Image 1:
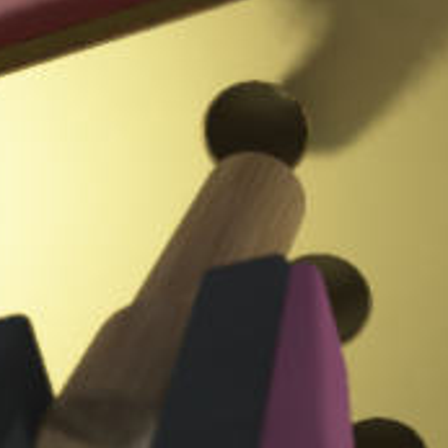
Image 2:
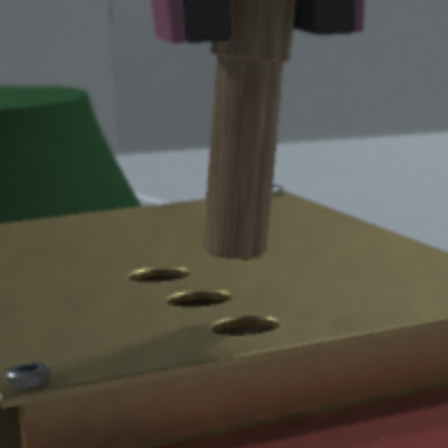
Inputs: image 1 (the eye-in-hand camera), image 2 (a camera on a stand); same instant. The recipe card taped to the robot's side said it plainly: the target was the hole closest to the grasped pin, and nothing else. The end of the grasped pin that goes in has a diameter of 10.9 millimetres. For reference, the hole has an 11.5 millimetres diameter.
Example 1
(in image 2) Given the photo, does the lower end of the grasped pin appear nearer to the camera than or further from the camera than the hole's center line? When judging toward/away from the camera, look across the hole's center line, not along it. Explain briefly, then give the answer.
Image 2: leading end at [234, 255], hole at [245, 325]
Image 1: leading end at [256, 196], hole at [255, 132]
Let g be the gap along the axis, d the offset away from image 2's camera, and s the offset to the right in image 2
s ≈ -1.1 mm
In image 2 it looks 11.9 mm out along the axis: 0.96 g + 0.27 d = 11.9
In image 1 it looks 6.4 mm out along the axis: 0.35 g + 0.92 d + 0.18 s = 6.4
Solving: g = 11.6 mm, d = 2.8 mm
Answer: further
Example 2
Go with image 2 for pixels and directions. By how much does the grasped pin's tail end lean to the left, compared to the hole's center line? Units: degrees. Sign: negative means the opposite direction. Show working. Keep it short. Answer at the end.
Leading end at [234, 255]
30 mm back along its center line: [249, 77]
If it were straight, that would be at [224, 77]
The difference has a component of 24.9 px to the right
At about 6.13 px/mm, that's 24.9 / 6.13 = 4.1 mm
Its tail end leans asin(4.1 / 30) = 8° that way, so its leading end points to the left
Answer: -8
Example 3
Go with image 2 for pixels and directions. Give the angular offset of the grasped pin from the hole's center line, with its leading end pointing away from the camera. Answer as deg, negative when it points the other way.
-3
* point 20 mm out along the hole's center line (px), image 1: [238, 202]
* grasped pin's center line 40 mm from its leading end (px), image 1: [144, 412]
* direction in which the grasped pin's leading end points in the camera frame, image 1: [0.14, -0.27, 0.95]
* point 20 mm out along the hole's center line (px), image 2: [238, 209]
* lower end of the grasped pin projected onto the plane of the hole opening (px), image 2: [238, 321]
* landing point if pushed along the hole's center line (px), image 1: [265, 156]
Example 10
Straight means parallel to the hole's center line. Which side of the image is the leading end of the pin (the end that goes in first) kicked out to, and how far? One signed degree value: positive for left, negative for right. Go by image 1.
-7°
